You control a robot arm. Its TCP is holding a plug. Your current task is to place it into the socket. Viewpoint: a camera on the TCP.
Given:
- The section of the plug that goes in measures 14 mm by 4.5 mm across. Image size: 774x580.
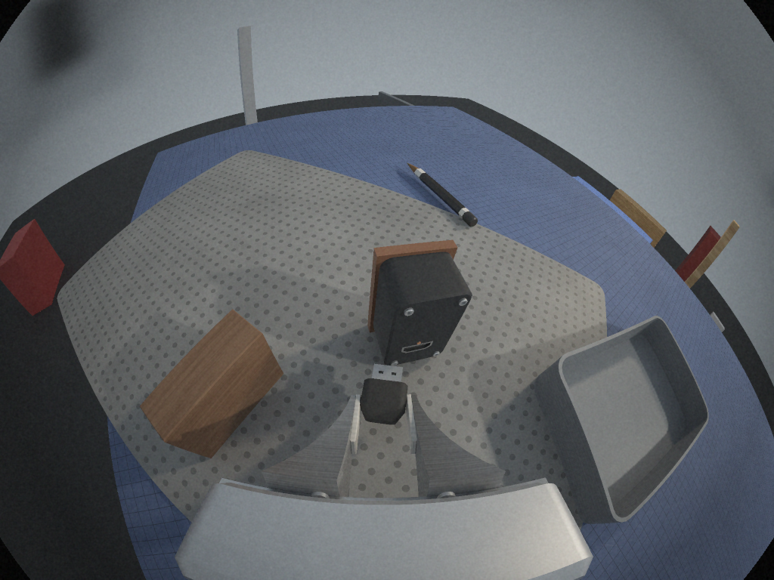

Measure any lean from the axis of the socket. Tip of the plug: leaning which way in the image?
Right

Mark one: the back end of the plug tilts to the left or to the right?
left

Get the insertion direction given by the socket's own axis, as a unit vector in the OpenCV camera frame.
[-0.26, -0.76, 0.59]

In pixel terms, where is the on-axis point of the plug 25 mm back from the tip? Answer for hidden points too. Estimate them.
(381, 415)

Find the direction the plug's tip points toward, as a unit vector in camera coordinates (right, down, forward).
[0.13, -0.76, 0.64]

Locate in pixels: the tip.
(388, 366)

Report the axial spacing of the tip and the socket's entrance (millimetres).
7 mm

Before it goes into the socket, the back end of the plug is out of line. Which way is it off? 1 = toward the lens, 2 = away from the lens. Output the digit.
1

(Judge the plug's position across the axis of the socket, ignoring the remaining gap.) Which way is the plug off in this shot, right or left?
It's off to the left.

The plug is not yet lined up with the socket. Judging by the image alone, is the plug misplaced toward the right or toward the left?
Toward the left

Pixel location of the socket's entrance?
(416, 347)

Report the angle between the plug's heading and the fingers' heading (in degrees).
35°

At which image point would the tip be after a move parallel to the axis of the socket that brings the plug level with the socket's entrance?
(384, 354)

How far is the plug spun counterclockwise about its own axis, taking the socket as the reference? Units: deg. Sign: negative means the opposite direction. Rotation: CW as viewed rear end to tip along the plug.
+6

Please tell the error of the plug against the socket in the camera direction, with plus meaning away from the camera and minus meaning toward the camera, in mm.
-5 mm

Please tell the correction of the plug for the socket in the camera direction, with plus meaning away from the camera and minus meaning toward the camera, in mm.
+5 mm

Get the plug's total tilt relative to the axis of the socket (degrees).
23°
